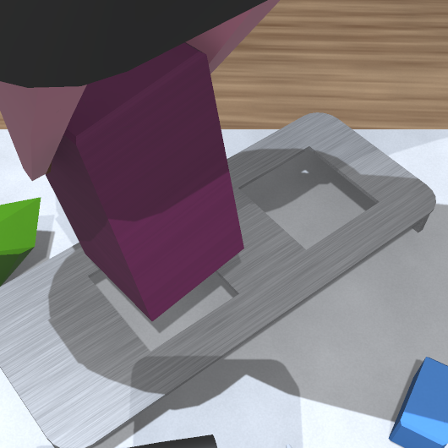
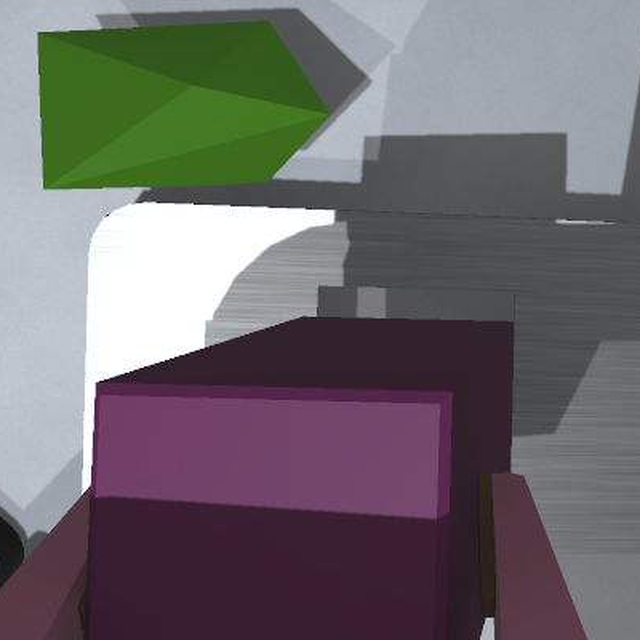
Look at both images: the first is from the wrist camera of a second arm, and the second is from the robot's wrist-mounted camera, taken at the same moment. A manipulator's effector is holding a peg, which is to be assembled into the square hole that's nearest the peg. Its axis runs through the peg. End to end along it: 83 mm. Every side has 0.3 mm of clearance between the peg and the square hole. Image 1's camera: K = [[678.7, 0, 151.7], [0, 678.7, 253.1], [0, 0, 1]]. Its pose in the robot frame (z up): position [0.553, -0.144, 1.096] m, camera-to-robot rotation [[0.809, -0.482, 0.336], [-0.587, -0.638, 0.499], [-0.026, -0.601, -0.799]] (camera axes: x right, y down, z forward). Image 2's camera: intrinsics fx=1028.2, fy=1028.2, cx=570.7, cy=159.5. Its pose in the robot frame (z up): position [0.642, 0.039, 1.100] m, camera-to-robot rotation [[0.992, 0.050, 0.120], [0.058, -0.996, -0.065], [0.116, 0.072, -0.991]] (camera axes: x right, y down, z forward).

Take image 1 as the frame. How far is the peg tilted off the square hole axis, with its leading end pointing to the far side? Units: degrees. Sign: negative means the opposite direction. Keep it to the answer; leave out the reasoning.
-1
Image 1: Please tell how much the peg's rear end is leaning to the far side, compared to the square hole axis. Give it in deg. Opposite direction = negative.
+1
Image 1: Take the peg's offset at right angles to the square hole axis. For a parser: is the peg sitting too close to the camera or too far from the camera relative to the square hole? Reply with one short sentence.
It is too close to the camera.
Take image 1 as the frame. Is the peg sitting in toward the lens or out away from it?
in
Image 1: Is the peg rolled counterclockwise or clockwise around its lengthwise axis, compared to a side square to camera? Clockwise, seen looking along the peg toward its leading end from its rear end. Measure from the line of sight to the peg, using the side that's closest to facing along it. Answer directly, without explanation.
Counterclockwise
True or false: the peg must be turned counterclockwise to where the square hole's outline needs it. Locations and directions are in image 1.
False
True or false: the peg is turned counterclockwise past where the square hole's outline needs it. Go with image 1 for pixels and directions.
True
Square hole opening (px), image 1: (162, 284)
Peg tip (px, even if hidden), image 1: (163, 253)
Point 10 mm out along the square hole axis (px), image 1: (162, 269)
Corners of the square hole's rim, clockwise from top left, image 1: (87, 275), (173, 225), (239, 293), (150, 351)
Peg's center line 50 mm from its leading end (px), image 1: (127, 153)
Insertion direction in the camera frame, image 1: [0.03, 0.60, 0.80]
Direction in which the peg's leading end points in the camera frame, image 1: [0.22, 0.59, 0.77]
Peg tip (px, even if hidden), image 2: (406, 425)
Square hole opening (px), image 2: (413, 385)
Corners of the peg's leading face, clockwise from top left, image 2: (310, 322), (508, 326), (503, 530), (303, 524)
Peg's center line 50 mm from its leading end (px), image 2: (339, 494)
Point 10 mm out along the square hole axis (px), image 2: (411, 399)
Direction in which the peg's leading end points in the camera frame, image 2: [0.03, 0.06, 1.00]
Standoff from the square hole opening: 21.9 mm
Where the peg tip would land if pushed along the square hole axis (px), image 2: (410, 391)
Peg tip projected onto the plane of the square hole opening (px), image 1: (163, 287)
